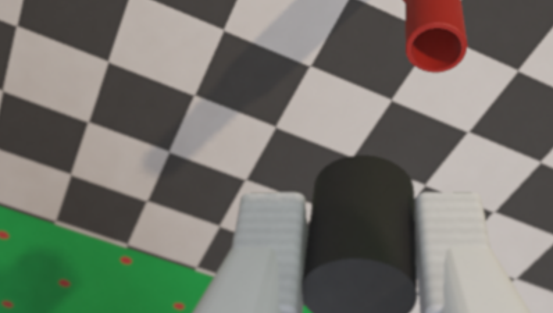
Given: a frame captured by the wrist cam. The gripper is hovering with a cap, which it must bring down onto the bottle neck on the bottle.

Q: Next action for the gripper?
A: Shift the cap 12.7 mm to the right and 8.8 mm nearer to the camera. Then guide it straight on.
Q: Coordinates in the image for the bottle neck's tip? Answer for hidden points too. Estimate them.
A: (436,49)
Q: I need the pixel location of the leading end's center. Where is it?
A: (363,190)
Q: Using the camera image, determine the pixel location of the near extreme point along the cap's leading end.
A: (361,153)
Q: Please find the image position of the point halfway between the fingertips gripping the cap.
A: (360,215)
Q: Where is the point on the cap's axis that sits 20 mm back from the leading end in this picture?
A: (358,295)
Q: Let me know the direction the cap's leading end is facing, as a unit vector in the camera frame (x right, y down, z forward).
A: [0.05, -0.61, 0.79]
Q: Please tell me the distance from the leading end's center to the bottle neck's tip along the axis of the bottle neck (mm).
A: 26.9 mm
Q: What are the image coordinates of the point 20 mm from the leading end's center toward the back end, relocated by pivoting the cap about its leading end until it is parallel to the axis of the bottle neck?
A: (358,295)
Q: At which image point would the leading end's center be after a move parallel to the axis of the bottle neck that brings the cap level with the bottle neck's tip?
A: (369,87)
